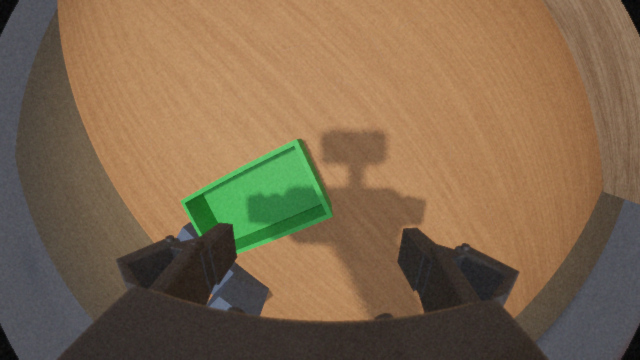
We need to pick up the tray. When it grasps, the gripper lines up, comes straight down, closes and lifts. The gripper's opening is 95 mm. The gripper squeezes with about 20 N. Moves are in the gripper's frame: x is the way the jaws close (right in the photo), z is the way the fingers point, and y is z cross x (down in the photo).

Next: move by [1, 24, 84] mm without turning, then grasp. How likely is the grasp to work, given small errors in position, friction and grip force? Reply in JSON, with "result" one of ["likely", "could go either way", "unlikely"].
{"result": "unlikely"}

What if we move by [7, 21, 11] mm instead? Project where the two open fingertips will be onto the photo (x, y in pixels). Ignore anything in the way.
[255, 263] and [399, 265]

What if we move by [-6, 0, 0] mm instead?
[226, 240] and [391, 246]
